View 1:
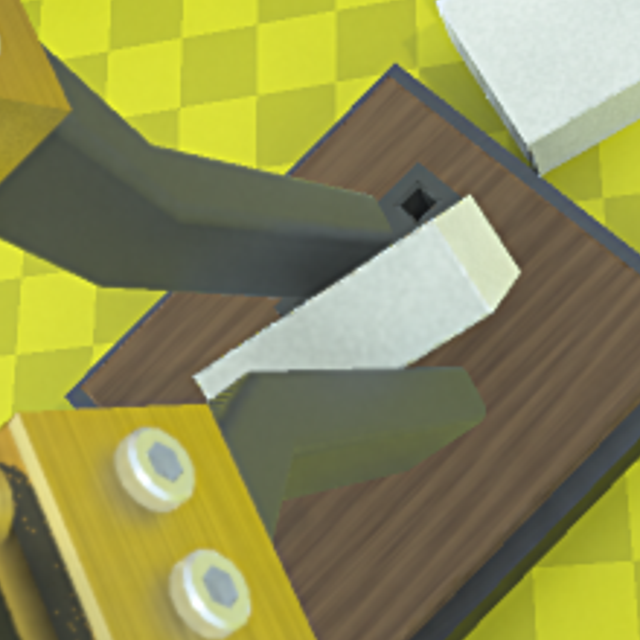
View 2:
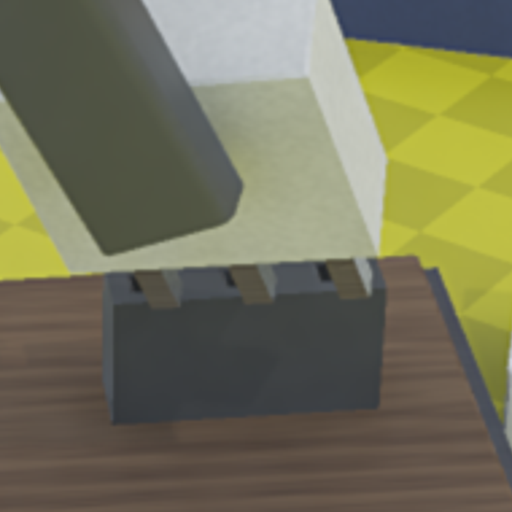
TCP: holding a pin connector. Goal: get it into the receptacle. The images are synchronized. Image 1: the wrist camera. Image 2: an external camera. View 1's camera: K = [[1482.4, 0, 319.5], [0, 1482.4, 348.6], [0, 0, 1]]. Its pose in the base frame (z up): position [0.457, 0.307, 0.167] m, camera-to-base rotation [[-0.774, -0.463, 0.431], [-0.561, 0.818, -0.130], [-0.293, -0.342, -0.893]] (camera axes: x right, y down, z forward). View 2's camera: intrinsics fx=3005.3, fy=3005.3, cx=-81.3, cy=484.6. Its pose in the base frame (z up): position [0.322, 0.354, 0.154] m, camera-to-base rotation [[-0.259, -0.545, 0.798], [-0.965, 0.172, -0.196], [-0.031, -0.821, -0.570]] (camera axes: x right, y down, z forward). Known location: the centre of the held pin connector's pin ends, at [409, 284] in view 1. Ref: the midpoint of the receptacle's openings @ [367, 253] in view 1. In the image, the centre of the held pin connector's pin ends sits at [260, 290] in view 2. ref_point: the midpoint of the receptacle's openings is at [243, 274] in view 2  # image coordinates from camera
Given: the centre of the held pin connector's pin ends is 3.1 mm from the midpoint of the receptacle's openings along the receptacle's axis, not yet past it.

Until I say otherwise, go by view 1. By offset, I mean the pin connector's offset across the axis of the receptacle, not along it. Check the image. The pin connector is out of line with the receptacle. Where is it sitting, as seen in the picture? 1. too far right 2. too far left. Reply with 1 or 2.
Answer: 1
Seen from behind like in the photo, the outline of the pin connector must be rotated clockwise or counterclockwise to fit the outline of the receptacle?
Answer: counterclockwise
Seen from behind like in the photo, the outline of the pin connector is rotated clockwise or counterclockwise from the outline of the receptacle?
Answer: clockwise
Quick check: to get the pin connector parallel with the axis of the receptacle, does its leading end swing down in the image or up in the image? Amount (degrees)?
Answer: down, 31 degrees
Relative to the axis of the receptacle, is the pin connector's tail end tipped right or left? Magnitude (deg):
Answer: right, 2 degrees
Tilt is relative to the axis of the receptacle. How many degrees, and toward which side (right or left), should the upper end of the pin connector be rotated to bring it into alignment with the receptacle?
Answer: 2° to the left
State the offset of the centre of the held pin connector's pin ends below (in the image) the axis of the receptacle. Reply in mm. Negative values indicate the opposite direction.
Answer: 5.8
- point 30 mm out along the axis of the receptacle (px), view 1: [282, 124]
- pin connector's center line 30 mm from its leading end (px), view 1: [353, 333]
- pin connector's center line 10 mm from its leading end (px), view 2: [231, 227]
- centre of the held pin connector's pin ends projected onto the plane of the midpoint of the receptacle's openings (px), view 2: [259, 322]
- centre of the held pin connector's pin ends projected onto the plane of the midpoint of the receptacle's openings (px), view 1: [416, 295]
